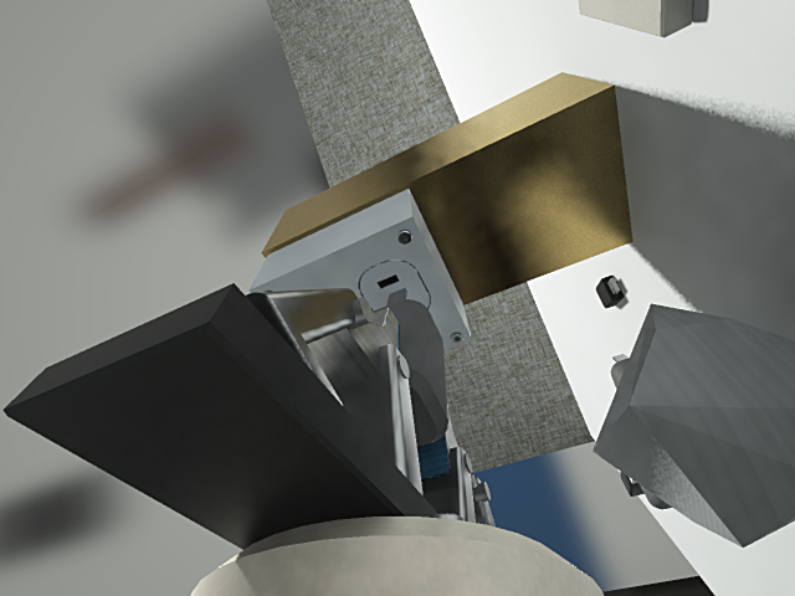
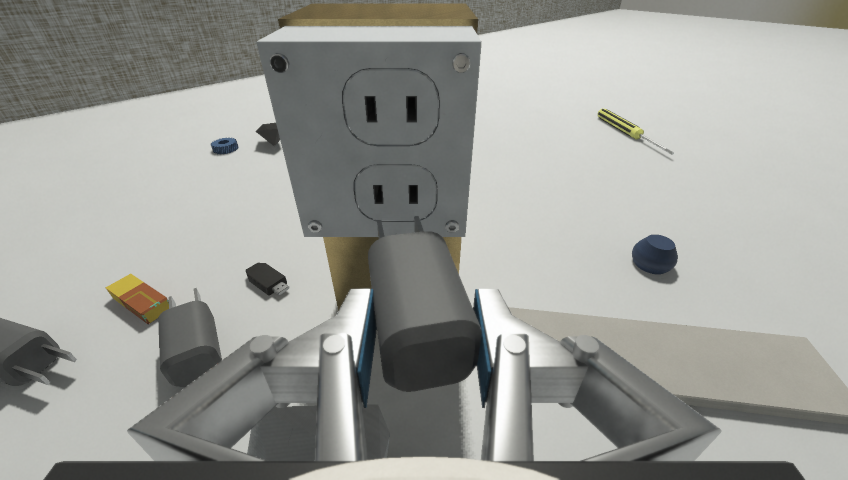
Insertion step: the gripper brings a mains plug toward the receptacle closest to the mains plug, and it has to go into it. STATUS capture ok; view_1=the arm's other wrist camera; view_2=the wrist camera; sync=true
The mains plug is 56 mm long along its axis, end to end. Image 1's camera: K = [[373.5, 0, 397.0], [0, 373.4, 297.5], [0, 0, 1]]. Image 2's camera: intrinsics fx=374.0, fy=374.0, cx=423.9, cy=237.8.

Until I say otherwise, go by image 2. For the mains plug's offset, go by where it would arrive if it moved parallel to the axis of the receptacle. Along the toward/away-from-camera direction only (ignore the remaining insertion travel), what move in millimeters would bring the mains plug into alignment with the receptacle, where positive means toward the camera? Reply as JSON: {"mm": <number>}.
{"mm": 4}
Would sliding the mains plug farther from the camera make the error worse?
Yes
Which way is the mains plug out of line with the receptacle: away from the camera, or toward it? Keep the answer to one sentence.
It is out of line away from the camera.
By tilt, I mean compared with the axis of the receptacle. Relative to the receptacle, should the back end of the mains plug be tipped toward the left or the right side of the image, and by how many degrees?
Toward the left side, 11.4 degrees
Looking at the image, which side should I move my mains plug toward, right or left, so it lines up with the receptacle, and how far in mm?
Left, 2 mm
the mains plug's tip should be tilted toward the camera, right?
yes
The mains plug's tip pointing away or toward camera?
away
